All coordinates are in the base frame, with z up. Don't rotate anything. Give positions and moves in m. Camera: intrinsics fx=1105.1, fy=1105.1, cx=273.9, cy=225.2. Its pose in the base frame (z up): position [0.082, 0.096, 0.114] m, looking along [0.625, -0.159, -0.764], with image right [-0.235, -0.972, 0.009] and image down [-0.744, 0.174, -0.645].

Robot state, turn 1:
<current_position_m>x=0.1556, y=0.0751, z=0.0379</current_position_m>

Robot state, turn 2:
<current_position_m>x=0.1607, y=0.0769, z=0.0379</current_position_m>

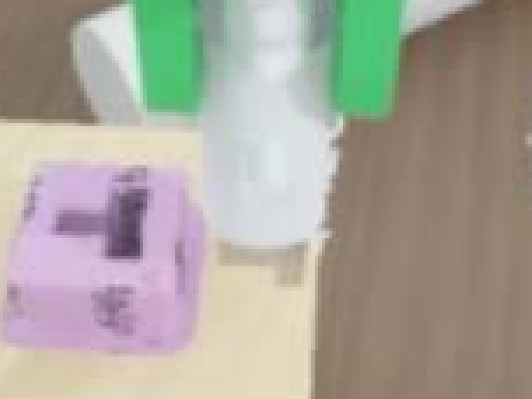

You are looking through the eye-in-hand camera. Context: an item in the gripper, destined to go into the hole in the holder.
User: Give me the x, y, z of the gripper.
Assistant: x=0.1607, y=0.0769, z=0.0379
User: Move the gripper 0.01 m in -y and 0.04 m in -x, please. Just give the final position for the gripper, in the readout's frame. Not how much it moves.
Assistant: x=0.1207, y=0.0669, z=0.0379
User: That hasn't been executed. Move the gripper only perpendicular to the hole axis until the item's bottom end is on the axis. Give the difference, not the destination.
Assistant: x=0.0104, y=0.0171, z=0.0000
